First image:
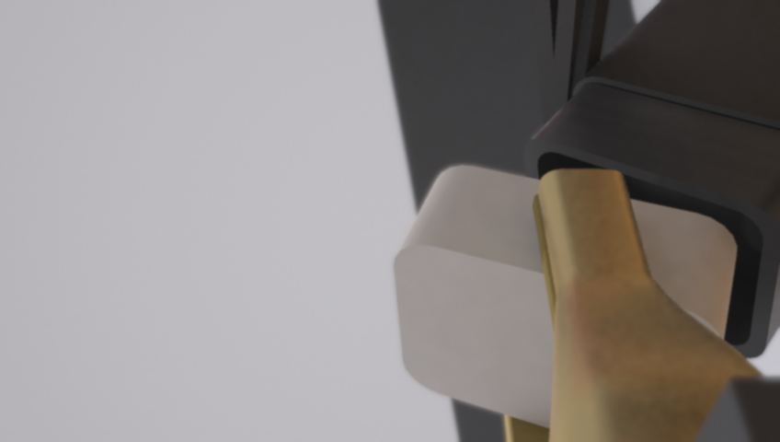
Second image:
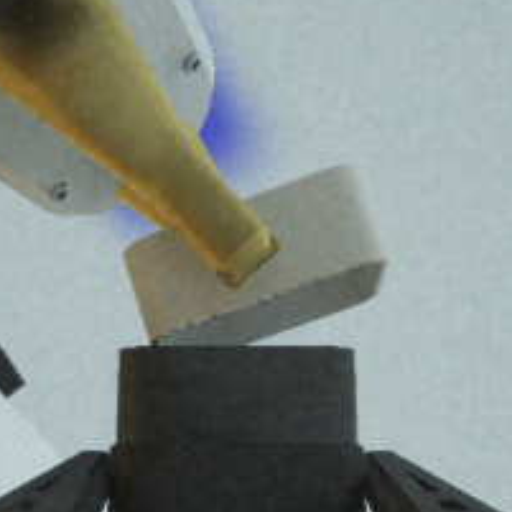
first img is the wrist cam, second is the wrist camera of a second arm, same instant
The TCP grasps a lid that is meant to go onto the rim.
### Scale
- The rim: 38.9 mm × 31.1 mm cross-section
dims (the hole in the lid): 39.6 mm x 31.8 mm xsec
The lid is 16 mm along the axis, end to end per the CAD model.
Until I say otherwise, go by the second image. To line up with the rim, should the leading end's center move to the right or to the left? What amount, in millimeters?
6.8 mm left
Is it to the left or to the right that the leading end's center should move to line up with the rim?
Left
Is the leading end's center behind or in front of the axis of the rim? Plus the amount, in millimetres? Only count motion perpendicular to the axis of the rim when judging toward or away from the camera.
0.7 mm behind
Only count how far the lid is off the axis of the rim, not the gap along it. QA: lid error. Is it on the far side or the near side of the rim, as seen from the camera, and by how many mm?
Far side, 0.7 mm
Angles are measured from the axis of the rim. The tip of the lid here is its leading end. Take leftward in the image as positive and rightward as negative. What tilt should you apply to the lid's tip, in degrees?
18°
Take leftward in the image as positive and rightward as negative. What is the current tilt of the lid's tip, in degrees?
-18°
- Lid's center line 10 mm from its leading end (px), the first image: (553, 321)
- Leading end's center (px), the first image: (569, 271)
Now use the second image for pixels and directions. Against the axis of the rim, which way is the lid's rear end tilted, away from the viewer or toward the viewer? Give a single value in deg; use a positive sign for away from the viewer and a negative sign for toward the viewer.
-1
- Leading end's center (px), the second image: (274, 317)
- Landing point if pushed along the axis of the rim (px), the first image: (599, 235)
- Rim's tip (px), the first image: (640, 248)
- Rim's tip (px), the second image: (236, 363)
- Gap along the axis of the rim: 8.5 mm
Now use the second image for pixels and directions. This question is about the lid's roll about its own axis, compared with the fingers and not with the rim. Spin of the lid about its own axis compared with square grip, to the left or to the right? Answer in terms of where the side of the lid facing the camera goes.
Right
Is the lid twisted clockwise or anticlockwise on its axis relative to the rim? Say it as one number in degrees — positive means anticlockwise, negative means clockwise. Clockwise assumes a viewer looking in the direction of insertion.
-8
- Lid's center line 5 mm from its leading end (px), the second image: (265, 292)
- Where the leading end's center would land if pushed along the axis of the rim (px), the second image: (274, 364)
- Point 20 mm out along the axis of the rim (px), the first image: (568, 340)
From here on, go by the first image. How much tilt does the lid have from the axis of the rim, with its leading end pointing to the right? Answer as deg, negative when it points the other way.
-16
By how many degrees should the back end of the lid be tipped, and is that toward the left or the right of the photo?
16°, toward the left.
